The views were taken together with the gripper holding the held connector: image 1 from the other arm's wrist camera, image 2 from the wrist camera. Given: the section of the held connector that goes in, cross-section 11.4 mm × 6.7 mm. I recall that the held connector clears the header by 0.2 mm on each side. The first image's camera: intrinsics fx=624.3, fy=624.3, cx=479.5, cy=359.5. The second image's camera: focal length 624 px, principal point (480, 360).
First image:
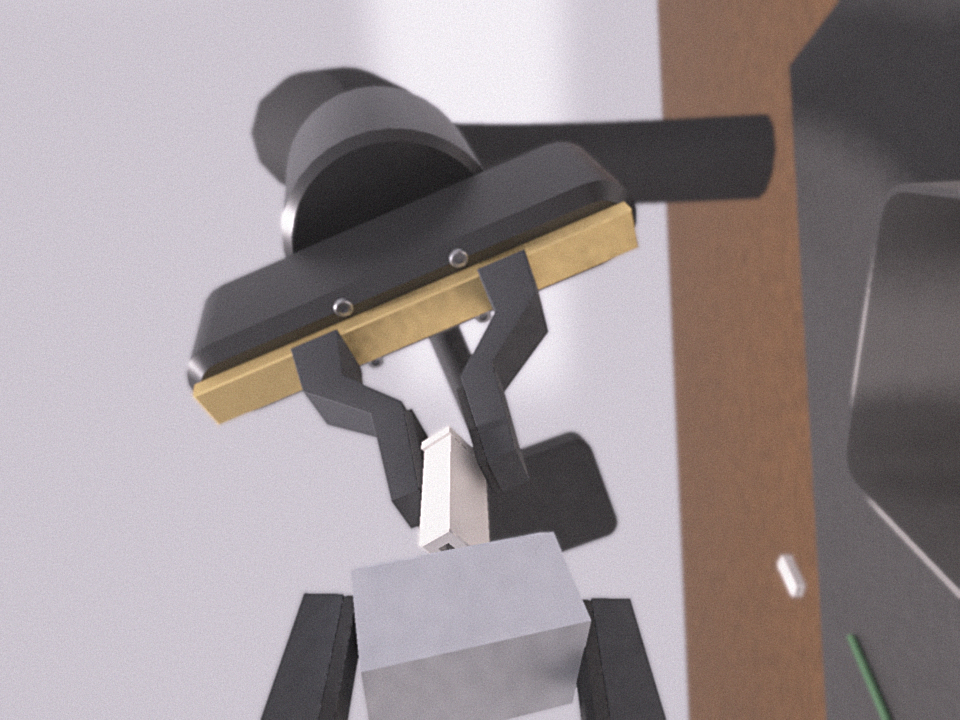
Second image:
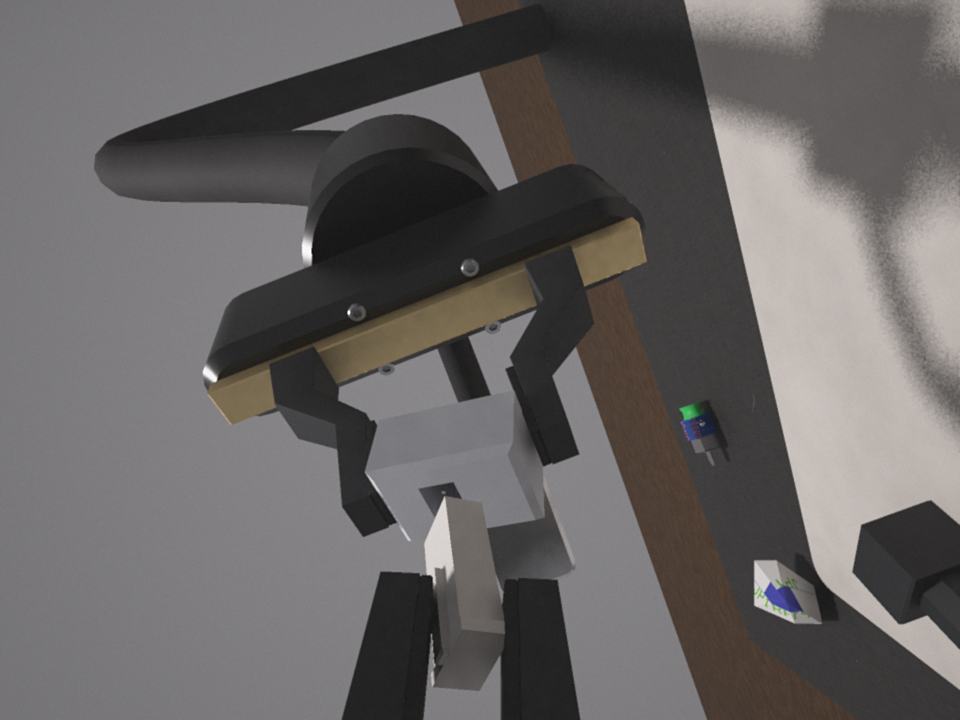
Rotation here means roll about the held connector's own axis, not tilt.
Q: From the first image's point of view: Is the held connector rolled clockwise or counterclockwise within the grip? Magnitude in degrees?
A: 18 deg counterclockwise

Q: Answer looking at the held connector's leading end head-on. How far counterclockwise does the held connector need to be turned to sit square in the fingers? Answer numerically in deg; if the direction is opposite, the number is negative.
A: -18

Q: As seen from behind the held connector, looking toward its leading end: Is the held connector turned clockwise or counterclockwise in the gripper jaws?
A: clockwise
